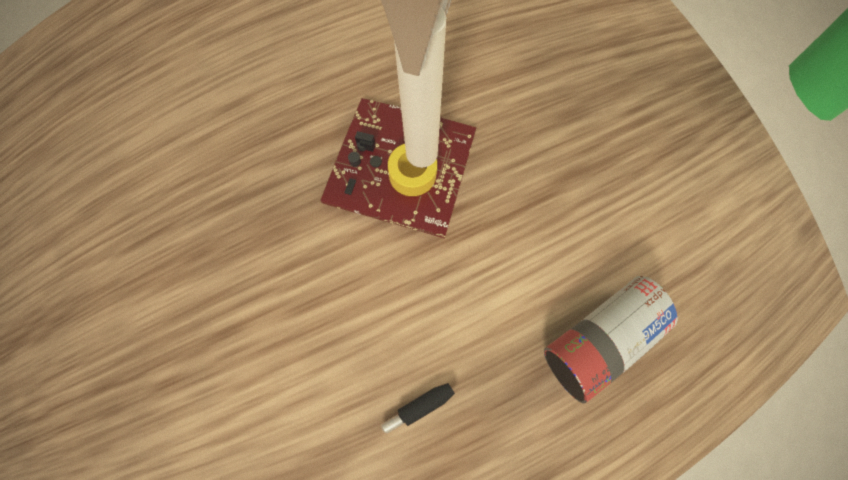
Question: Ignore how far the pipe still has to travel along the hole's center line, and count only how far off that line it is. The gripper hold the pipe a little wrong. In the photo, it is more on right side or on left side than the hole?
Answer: Right side
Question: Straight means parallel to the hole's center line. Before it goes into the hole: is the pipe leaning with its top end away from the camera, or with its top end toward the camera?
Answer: toward
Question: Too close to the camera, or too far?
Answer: Too close.
